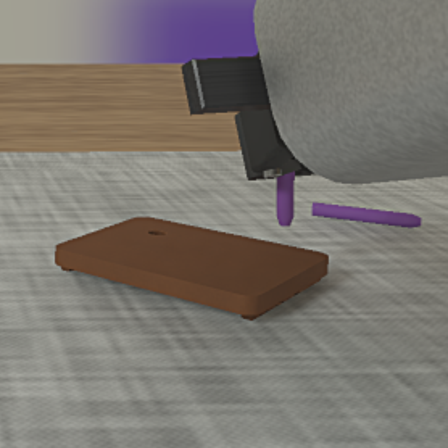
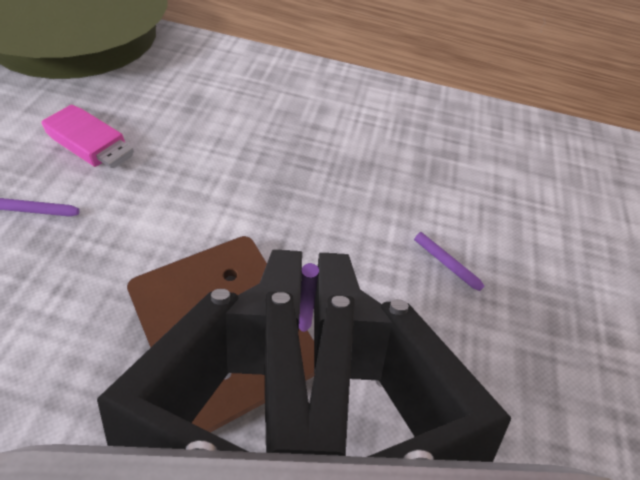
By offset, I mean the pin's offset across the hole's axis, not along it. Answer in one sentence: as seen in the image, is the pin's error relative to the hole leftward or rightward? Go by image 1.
Its error is rightward.

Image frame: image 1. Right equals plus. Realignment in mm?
-37.6 mm

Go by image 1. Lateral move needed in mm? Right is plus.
-37.6 mm

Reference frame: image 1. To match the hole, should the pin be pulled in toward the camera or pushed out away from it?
Pushed out

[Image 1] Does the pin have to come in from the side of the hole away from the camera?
No

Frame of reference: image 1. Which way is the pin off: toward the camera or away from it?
Toward the camera, 4.7 mm.
